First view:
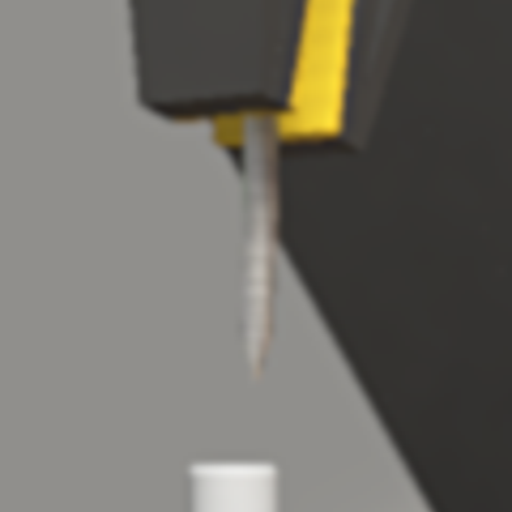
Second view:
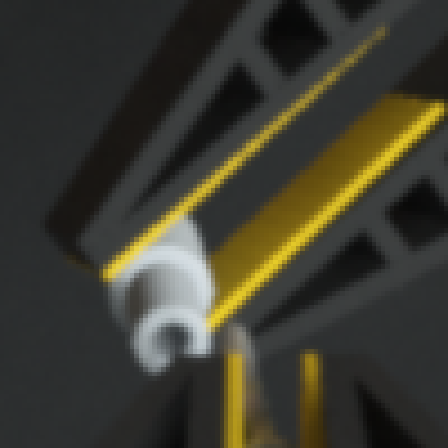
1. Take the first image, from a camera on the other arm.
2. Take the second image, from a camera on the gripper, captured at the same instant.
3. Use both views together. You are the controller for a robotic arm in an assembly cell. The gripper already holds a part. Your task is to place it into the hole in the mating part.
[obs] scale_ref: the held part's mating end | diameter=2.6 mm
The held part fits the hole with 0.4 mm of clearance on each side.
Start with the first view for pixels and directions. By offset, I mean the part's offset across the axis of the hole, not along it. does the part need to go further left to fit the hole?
yes
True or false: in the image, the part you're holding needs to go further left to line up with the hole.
True
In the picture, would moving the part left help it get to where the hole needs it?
Yes
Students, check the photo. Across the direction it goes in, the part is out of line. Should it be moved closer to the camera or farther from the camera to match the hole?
Farther
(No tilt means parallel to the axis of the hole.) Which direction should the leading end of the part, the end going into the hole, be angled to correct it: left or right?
right
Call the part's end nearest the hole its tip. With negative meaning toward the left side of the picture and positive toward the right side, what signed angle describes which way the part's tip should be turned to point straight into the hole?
+1.9°
